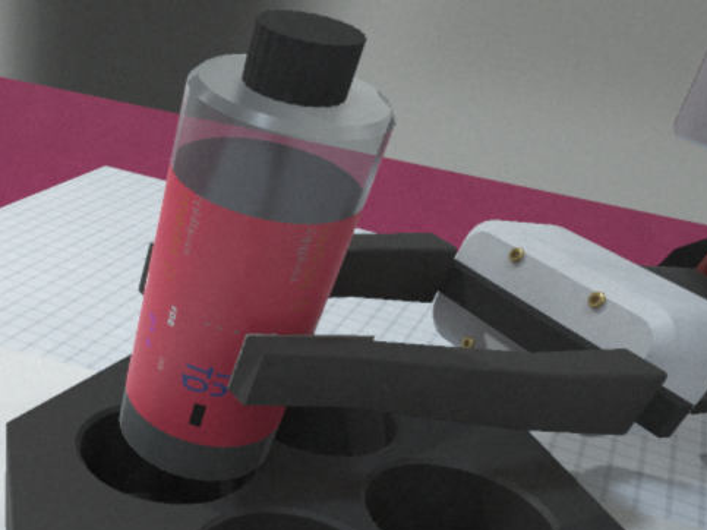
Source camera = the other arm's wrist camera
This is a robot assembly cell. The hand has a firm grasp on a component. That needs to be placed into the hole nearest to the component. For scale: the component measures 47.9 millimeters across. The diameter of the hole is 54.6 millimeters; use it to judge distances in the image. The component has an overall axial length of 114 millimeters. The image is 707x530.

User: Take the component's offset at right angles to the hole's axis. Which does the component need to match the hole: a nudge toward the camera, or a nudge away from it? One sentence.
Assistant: It needs a nudge toward the camera.
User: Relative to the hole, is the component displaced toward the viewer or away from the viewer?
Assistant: Away from the viewer
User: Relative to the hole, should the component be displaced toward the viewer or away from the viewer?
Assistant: Toward the viewer
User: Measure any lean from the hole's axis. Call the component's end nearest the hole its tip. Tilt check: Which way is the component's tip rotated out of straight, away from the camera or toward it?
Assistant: The tip is rotated 6° away from the camera.
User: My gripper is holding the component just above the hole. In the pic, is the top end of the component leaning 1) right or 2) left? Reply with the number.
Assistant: 1
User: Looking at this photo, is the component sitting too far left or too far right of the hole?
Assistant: It's sitting too far right.
